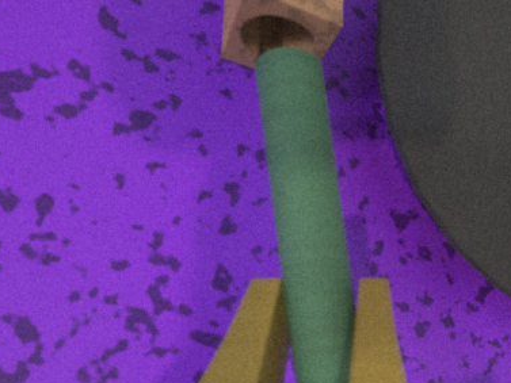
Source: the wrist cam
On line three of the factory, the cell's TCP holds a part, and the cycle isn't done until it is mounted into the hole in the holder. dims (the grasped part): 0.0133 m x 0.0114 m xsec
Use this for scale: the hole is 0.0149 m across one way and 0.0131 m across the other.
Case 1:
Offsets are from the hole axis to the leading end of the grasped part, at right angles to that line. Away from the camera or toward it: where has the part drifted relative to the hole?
Toward it
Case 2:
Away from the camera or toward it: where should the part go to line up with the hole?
Away from it
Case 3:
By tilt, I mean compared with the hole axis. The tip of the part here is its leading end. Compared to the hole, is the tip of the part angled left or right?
Left.
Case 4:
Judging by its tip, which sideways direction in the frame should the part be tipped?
Right
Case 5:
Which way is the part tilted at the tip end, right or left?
Left
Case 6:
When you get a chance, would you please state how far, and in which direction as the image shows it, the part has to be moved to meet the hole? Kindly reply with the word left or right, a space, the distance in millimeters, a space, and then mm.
left 1.8 mm
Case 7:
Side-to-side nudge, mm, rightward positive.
-1.8 mm
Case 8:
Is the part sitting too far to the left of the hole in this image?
No
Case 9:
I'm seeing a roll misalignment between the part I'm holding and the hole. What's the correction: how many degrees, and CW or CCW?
30.9° CW
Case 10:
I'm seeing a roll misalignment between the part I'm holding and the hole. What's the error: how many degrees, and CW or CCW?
30.9° CCW
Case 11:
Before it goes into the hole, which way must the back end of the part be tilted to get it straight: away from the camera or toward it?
The back end must be tilted 2.7° toward the camera.
